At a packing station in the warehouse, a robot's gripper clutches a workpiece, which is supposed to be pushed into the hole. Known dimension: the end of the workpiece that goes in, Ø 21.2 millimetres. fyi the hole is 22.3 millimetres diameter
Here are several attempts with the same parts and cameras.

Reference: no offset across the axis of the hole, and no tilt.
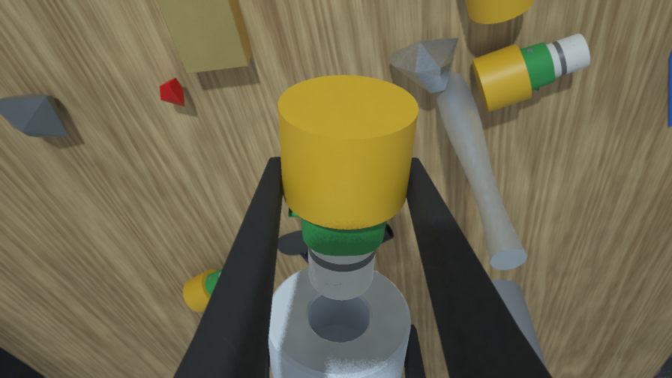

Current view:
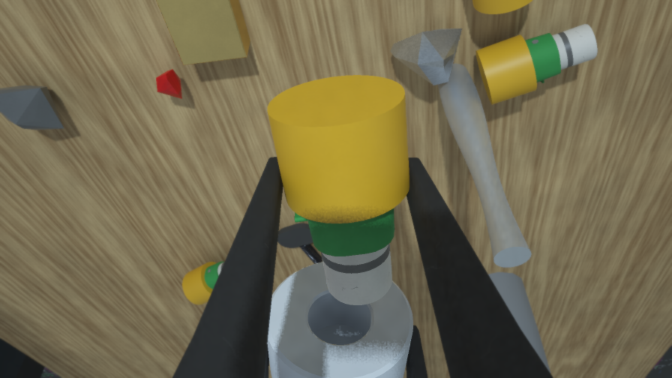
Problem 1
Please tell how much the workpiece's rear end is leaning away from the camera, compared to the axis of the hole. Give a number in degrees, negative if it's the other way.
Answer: 6.2

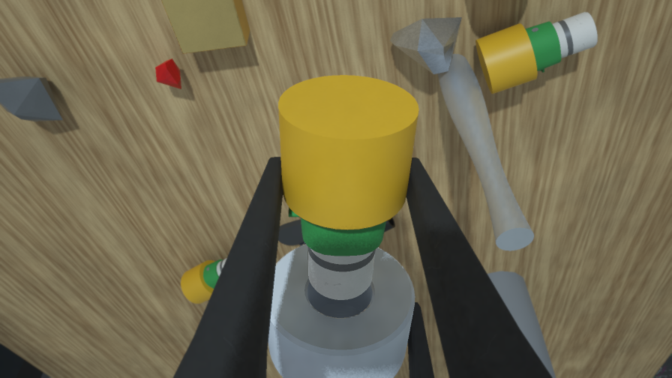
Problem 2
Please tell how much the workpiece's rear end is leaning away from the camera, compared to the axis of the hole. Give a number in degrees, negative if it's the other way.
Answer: -0.2

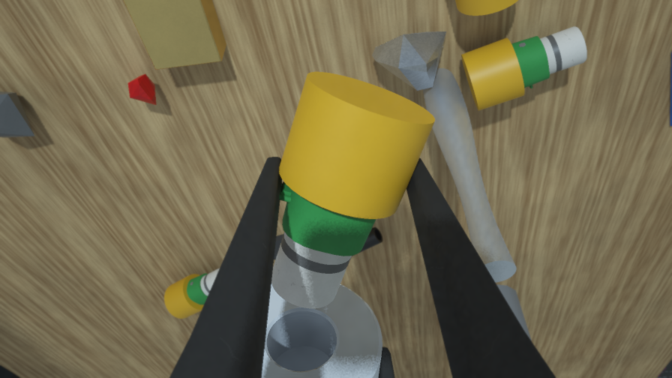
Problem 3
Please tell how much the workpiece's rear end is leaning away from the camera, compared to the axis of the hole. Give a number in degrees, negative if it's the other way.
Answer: 11.3

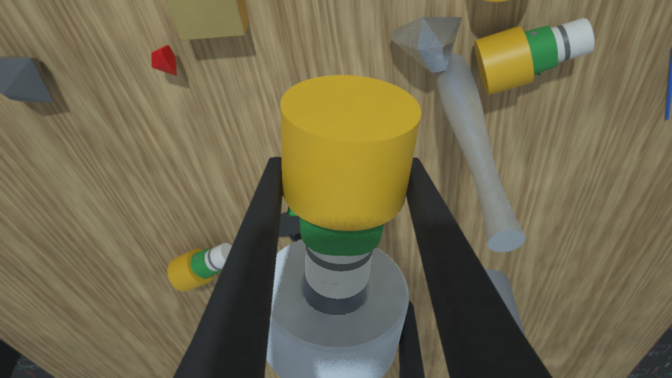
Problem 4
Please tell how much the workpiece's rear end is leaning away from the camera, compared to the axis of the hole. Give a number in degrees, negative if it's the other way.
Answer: -0.2

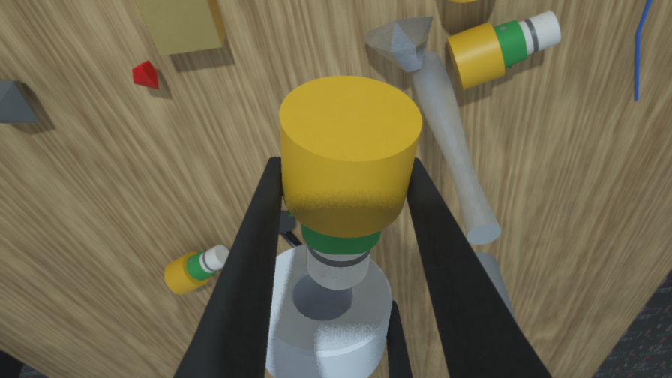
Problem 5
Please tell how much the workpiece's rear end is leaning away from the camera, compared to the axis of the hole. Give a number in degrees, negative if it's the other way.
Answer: -5.7

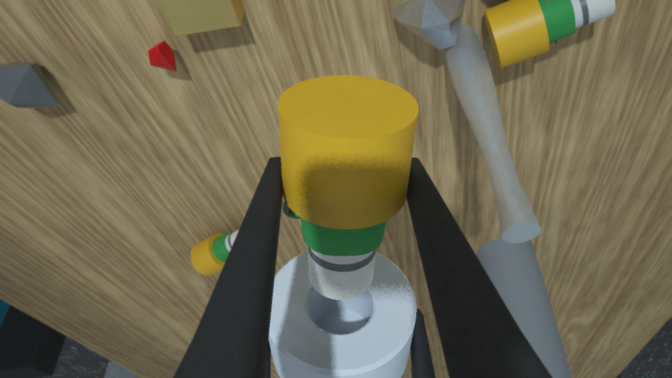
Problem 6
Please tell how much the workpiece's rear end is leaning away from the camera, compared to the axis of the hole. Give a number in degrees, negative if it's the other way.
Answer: 6.3

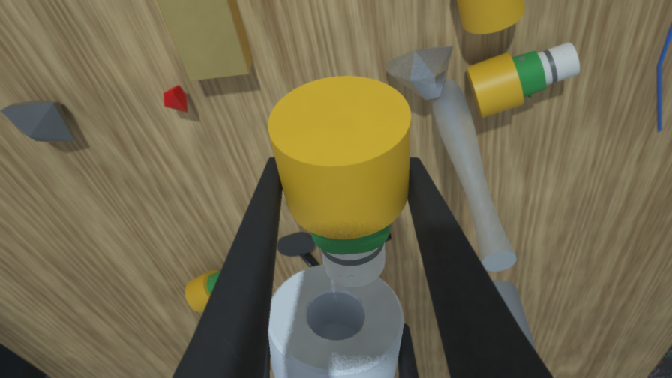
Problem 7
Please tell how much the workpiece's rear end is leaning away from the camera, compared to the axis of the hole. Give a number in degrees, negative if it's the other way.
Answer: -10.6
